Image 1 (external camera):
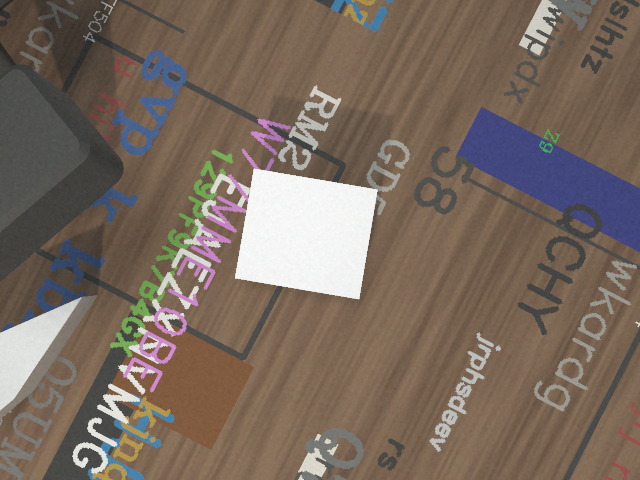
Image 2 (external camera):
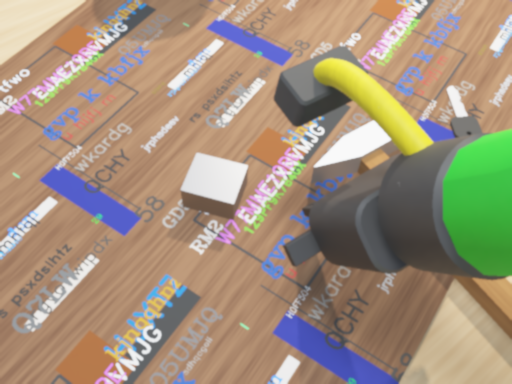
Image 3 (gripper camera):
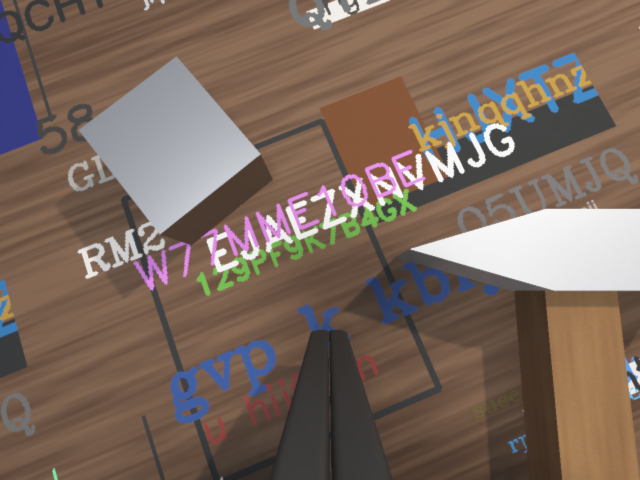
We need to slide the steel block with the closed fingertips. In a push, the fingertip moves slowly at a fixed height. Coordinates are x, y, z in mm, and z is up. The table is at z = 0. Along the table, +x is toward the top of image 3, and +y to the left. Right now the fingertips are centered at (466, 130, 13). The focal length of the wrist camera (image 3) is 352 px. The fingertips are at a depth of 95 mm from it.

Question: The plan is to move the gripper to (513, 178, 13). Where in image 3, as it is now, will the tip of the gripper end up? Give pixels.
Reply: (163, 169)

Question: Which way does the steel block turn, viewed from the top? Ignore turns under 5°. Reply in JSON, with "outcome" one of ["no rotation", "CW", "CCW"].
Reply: {"outcome": "CW"}
